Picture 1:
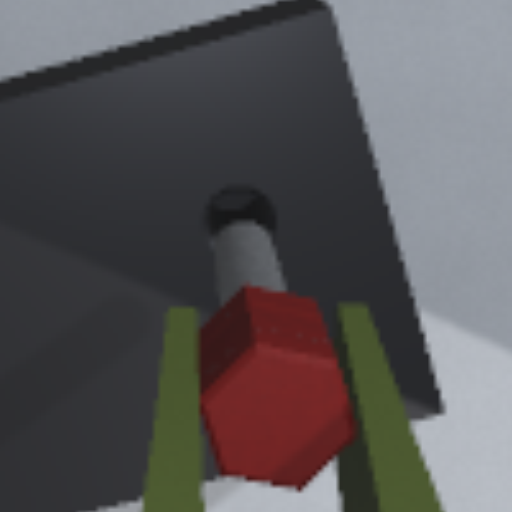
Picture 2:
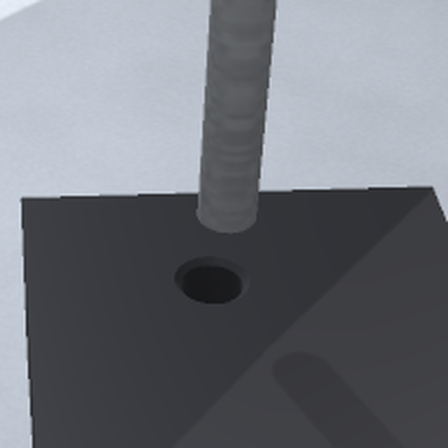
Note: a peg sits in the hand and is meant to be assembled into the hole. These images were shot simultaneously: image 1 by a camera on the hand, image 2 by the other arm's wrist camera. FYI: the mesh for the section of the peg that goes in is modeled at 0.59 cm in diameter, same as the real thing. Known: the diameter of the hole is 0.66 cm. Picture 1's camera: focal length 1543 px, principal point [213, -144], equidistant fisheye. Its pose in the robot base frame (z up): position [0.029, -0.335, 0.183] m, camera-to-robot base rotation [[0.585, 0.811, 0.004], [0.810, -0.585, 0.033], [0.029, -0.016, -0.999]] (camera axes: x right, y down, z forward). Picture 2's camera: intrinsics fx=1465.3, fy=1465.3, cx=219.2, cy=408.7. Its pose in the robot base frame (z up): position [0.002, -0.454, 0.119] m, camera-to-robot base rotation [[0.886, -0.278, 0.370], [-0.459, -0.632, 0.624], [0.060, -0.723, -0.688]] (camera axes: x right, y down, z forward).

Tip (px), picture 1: [243, 250]
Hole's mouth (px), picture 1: [239, 222]
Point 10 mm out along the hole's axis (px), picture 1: [243, 244]
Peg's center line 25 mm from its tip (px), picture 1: [257, 319]
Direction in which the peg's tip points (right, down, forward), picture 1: [-0.03, 0.02, 1.00]
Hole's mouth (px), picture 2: [212, 279]
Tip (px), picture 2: [226, 215]
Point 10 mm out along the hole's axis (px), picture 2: [217, 201]
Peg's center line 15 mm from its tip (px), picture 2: [237, 84]
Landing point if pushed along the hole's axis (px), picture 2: [221, 281]
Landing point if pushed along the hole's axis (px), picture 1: [239, 231]
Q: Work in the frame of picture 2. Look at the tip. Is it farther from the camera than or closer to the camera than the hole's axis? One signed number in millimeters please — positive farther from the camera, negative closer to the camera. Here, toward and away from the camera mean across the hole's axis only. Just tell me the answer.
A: -0.1
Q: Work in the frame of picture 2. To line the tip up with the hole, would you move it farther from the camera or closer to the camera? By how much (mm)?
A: 0.1 mm farther
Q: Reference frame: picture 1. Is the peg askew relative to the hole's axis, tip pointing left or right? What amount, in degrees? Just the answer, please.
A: 0°
